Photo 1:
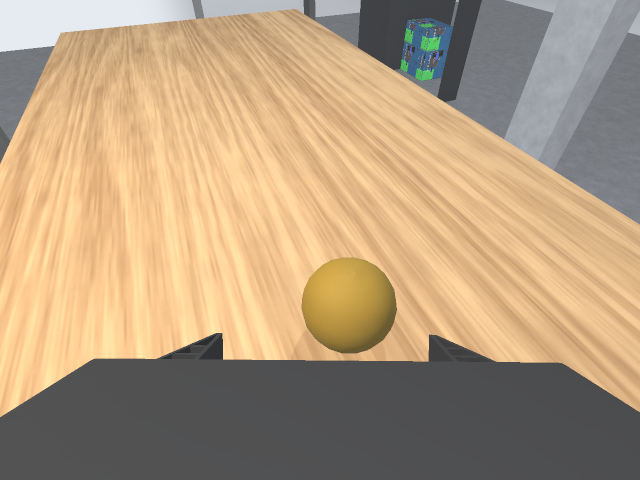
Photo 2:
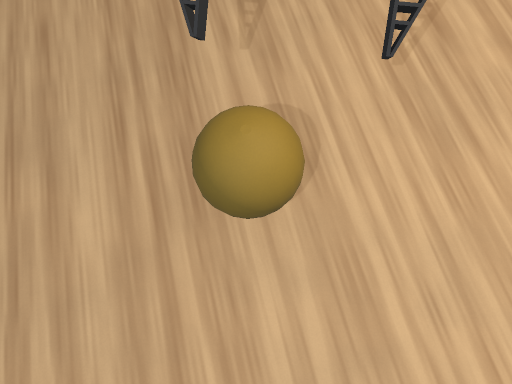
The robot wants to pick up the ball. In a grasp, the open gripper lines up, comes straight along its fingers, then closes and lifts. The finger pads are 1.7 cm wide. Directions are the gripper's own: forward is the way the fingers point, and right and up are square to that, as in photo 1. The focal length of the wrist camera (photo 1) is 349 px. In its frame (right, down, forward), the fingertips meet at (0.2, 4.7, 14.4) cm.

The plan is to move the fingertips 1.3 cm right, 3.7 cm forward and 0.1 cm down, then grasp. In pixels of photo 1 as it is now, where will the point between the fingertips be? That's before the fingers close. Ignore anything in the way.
(350, 326)

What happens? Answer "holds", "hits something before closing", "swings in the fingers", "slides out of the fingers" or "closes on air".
slides out of the fingers
